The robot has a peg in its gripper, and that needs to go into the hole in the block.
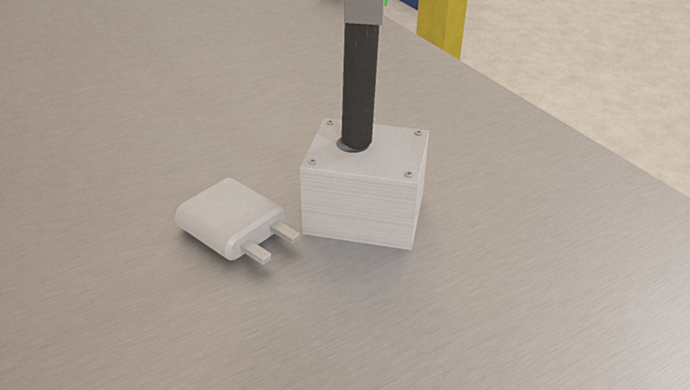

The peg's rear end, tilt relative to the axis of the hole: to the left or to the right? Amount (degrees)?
right, 1.1°
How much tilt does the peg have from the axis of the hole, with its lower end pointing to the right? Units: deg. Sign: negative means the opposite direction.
-1.1
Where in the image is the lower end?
(356, 142)
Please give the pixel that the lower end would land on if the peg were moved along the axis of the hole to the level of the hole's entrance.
(356, 142)
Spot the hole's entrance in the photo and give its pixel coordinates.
(352, 143)
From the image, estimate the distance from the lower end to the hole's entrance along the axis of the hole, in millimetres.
0.4 mm
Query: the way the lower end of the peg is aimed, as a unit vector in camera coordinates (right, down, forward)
[-0.03, 0.77, 0.63]
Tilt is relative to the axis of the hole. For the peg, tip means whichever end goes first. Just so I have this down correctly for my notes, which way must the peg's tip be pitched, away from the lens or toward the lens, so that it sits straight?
Toward
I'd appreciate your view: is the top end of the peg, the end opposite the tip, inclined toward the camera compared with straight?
Yes
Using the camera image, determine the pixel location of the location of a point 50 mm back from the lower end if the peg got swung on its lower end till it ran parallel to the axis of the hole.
(358, 60)
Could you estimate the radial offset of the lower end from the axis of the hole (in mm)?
2.2 mm
